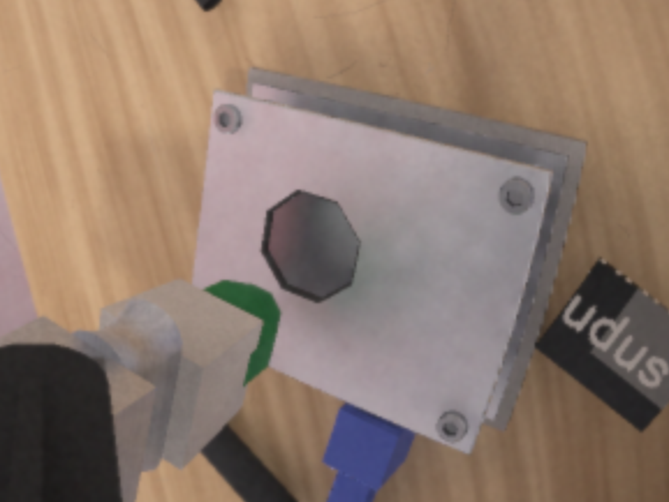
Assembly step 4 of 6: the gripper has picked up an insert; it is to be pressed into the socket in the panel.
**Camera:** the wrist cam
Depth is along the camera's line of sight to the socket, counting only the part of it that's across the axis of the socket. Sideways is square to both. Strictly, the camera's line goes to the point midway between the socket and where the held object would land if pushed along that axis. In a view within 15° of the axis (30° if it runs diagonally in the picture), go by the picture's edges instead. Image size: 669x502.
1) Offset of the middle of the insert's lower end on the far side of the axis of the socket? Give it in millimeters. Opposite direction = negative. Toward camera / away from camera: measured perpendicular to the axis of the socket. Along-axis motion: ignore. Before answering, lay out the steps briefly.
Tip at [257, 310], socket at [308, 247]
Gap along the axis ≈ 11.3 mm
Pushed straight in, it lands at [285, 294]
Its miss has a component of 42.2 px farther from the camera
Scale that way ≈ 3.79 px/mm
Offset = 42.2 / 3.79 = 11.1 mm
So: +11.1
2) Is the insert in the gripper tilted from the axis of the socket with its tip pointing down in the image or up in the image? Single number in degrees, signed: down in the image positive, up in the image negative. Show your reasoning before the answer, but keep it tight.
Tip at [257, 310]
30 mm back along its center line: [168, 373]
If it were straight, that would be at [164, 360]
The difference has a component of 13.7 px down in the image
At about 5.44 px/mm, that's 13.7 / 5.44 = 2.5 mm
Its rear end leans asin(2.5 / 30) = 5° that way, so its tip points up in the image
So: -5
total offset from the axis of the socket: 12.9 mm
